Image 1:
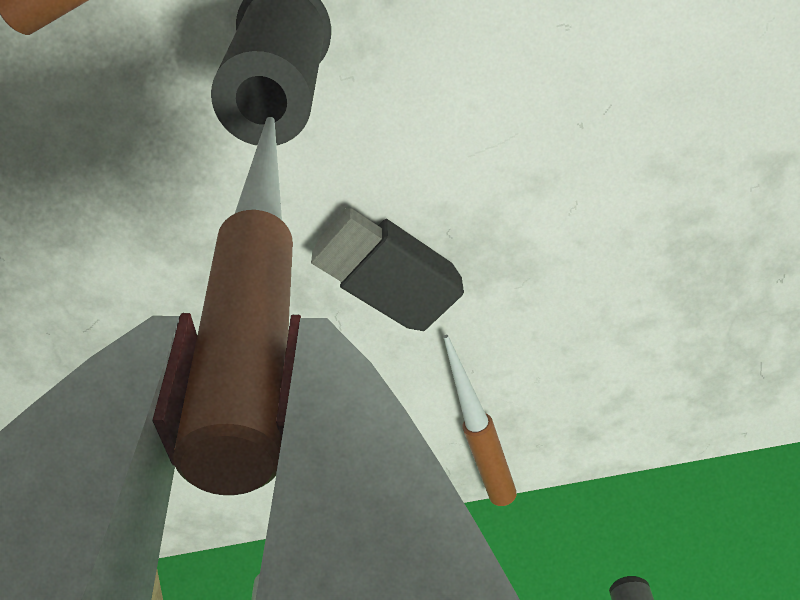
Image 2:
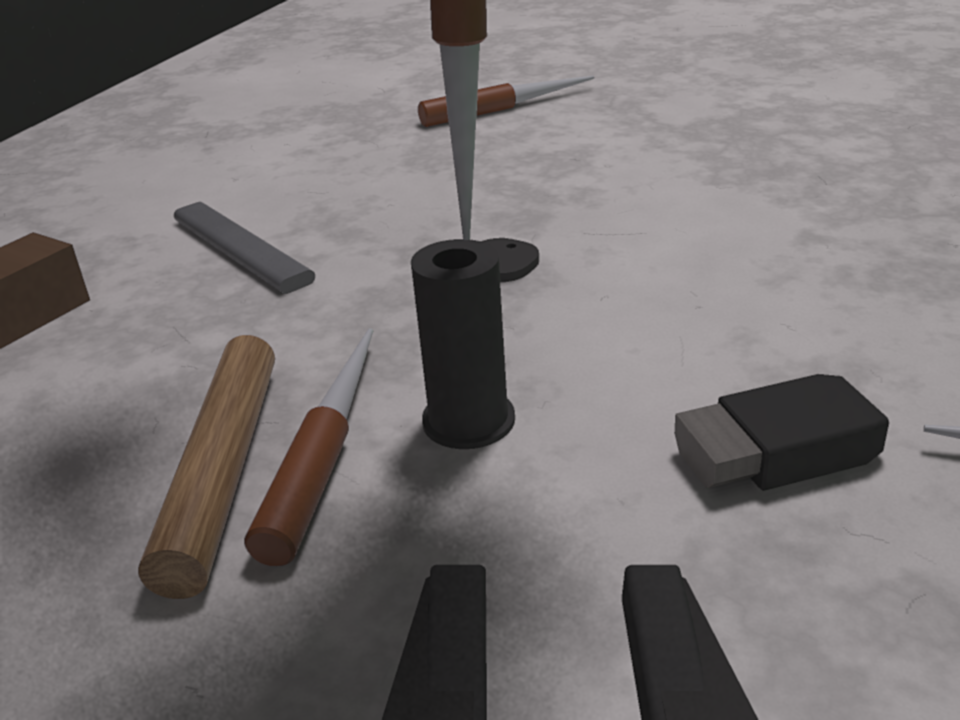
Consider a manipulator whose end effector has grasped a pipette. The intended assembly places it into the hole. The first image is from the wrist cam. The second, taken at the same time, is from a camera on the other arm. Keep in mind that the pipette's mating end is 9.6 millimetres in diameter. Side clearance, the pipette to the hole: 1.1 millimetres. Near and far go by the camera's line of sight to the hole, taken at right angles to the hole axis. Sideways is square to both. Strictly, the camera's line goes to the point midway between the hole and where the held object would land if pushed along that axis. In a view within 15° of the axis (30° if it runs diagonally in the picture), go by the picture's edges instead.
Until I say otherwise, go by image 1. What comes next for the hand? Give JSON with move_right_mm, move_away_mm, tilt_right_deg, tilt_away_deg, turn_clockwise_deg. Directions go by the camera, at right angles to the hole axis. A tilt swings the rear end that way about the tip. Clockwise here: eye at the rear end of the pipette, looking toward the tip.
{"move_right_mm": -3.2, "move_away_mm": -1.5, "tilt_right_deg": -3, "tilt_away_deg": 1, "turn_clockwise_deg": 0}
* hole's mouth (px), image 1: [261, 100]
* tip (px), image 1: [270, 120]
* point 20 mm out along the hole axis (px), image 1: [249, 138]
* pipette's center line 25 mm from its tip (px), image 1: [263, 172]
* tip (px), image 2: [466, 238]
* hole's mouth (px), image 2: [454, 258]
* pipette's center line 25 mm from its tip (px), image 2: [463, 144]
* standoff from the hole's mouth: 5 mm
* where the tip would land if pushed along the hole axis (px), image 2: [467, 257]
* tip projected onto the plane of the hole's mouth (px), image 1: [272, 111]
